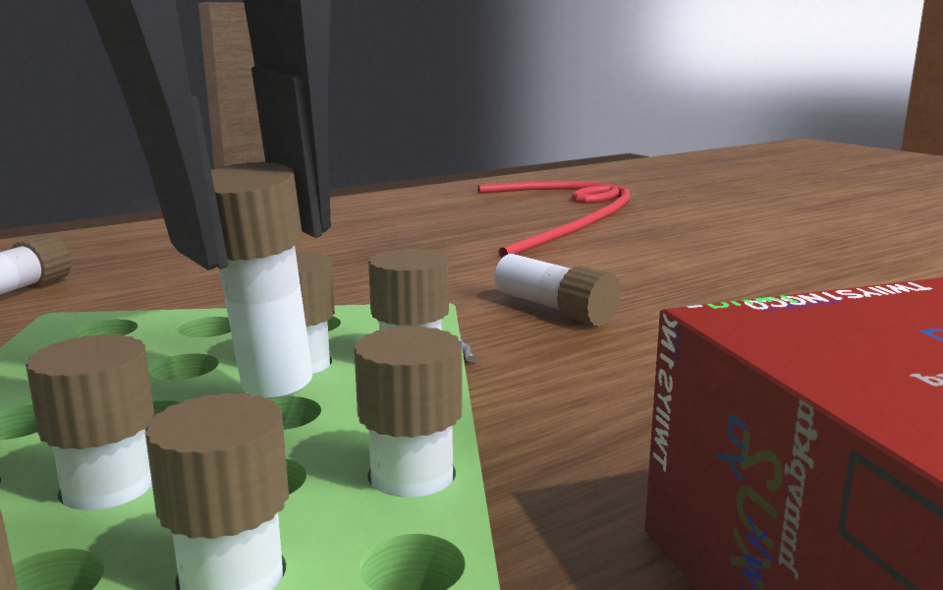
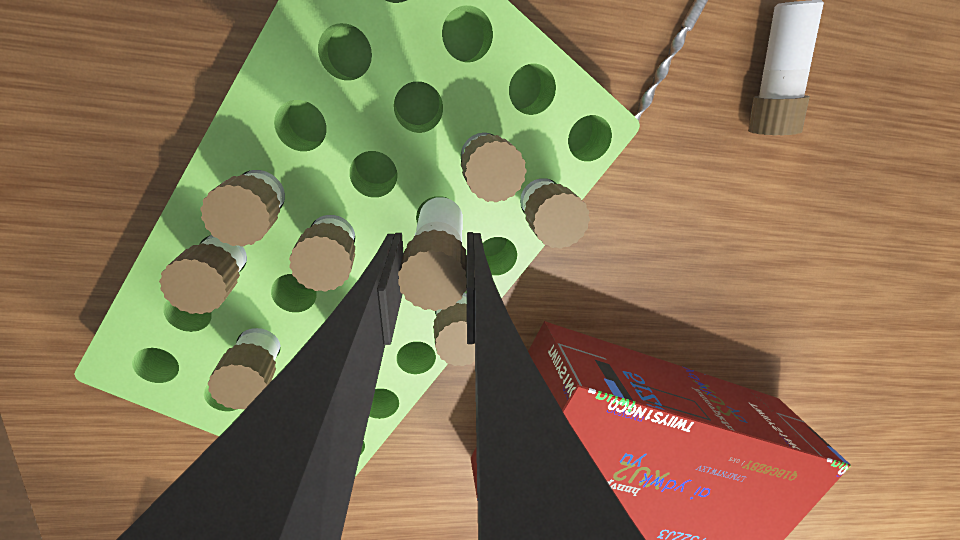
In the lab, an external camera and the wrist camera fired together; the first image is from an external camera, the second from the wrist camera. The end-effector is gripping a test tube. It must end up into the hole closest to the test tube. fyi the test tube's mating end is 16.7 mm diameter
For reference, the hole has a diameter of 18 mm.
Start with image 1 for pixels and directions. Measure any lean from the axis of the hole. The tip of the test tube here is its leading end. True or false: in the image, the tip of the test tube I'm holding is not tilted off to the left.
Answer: True
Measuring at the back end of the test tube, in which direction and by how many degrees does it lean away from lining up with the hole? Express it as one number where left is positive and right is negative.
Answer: +4°
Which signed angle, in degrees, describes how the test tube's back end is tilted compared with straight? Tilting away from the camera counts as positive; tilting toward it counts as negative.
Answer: -7°
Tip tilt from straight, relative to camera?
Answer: 7° away from the camera.
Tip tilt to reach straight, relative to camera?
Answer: 7° toward the camera.
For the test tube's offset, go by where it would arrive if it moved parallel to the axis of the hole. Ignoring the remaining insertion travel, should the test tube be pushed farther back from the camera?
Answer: No.
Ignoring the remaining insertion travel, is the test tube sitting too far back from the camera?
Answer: Yes.
